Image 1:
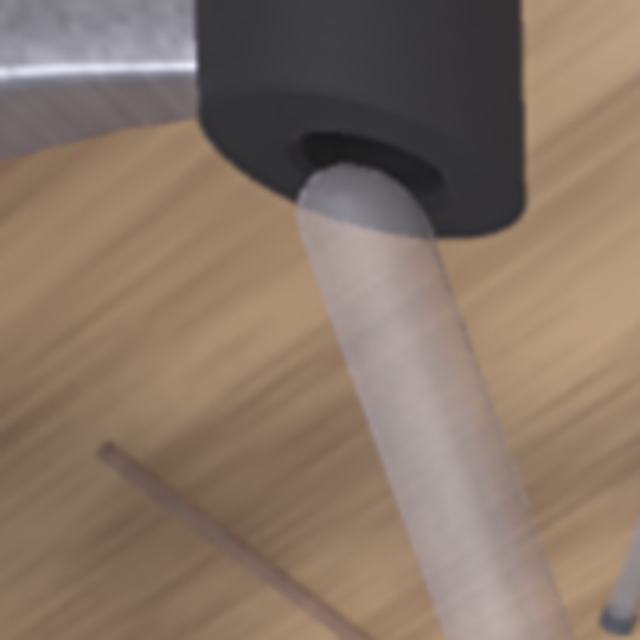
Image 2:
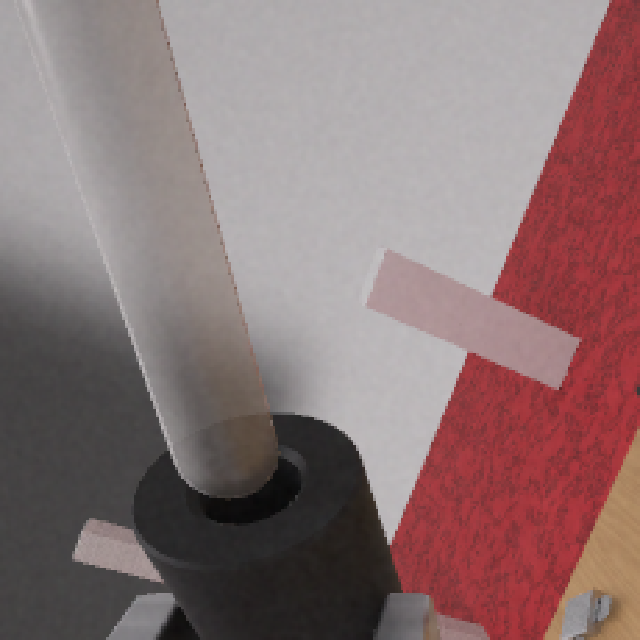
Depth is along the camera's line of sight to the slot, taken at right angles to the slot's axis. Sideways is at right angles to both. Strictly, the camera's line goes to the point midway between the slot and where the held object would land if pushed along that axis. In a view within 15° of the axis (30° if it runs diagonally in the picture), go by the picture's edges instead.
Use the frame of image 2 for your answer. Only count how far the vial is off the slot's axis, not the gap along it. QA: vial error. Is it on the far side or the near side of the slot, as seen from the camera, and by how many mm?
Near side, 1.3 mm
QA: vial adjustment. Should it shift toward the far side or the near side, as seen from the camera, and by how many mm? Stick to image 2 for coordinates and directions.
Far side, 1.3 mm
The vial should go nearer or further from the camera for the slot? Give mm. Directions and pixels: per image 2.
Further, 1.3 mm.
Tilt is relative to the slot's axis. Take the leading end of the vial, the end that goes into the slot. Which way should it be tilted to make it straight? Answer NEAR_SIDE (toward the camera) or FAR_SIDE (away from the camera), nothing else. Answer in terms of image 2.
FAR_SIDE
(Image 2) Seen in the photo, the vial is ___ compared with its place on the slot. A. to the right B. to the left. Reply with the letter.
B
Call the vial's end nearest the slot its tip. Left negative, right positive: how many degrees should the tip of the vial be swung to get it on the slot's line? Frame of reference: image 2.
7°
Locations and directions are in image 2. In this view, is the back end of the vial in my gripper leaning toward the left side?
No
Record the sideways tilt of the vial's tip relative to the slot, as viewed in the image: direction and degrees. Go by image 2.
Left, 7°
